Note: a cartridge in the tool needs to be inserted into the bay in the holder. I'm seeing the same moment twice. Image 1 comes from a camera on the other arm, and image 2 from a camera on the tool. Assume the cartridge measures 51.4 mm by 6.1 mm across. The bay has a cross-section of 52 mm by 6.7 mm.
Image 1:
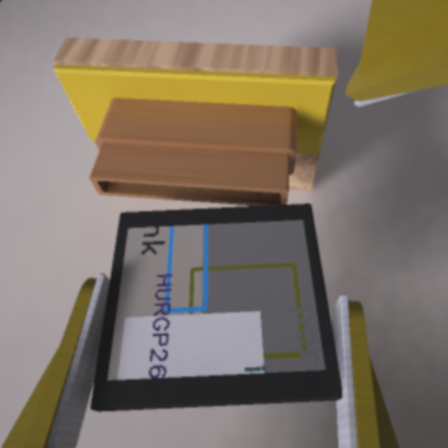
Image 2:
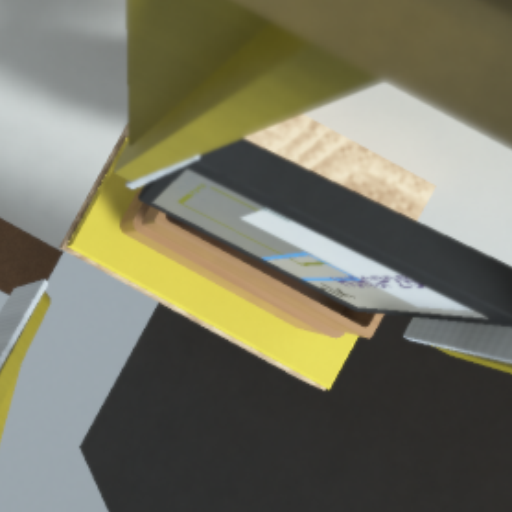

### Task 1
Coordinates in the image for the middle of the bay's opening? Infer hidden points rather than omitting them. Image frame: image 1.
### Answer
(188, 192)
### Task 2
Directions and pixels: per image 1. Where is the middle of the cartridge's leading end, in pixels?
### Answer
(216, 212)
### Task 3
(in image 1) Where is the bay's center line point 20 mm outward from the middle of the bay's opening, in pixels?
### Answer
(175, 262)
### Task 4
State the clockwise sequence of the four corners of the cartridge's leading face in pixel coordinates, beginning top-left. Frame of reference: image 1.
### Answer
(119, 211), (311, 202), (309, 213), (124, 221)
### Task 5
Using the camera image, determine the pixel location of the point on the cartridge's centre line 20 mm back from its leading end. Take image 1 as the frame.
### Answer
(216, 287)
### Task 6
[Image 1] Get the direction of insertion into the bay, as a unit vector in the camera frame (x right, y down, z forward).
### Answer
[0.09, -0.79, 0.61]
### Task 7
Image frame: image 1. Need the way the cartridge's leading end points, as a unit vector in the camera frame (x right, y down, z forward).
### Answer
[-0.04, -0.79, 0.61]
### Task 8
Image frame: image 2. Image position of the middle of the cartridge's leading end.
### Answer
(250, 241)
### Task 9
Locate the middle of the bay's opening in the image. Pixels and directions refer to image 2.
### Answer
(272, 260)
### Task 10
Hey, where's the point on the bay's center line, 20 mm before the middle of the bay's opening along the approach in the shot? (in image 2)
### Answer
(325, 263)
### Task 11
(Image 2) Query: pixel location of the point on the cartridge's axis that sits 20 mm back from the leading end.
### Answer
(288, 233)
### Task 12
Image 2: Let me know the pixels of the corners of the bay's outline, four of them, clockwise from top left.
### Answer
(178, 192), (381, 303), (367, 329), (163, 218)
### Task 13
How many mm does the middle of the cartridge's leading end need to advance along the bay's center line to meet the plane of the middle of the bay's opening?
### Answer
5.3 mm
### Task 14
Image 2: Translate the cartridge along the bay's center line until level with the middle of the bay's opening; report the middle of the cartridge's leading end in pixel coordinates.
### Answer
(239, 242)
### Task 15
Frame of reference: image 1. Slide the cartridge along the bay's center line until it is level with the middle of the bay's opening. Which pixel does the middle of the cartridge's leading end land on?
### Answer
(218, 195)
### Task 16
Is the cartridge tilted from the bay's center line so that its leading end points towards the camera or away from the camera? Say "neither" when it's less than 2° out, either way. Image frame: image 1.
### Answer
neither
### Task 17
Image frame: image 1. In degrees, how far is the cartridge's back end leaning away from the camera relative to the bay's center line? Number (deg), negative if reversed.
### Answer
-1
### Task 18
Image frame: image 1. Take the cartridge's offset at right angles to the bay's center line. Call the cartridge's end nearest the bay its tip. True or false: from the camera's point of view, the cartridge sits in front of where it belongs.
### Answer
True
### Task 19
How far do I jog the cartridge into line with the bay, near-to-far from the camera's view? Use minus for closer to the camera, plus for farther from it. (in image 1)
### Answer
+1.3 mm
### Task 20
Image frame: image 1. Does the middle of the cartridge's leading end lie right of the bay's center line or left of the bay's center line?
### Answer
right
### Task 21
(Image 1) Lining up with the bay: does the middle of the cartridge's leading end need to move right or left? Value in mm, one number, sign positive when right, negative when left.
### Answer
-8.4
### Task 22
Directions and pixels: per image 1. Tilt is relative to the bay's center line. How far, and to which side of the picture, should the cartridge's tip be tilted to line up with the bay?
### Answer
7° to the right
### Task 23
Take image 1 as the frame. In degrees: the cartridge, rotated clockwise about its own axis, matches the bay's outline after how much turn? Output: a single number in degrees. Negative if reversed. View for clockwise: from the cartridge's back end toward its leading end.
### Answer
0
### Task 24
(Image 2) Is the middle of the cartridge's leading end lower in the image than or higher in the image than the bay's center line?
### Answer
higher
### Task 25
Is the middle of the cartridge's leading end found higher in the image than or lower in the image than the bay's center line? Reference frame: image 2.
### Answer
higher
